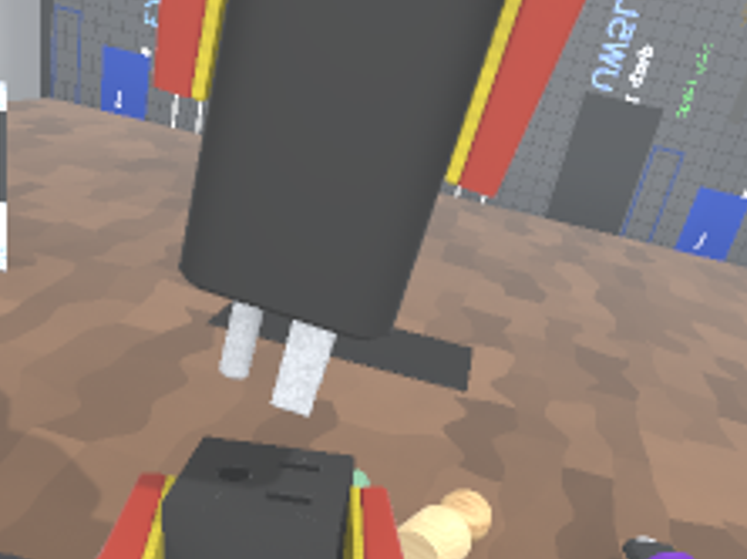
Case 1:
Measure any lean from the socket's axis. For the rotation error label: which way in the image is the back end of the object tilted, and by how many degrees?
Right, 11°

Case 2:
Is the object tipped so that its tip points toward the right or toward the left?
Its tip points toward the left.

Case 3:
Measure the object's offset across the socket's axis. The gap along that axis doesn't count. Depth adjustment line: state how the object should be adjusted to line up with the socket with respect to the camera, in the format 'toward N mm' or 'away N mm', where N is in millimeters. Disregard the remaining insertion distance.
away 4 mm

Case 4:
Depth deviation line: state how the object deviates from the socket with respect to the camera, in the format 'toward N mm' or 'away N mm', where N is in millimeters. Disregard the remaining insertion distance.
toward 4 mm

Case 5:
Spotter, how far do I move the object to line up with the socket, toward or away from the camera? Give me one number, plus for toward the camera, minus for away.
-4 mm

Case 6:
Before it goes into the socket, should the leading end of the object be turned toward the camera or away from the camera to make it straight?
toward
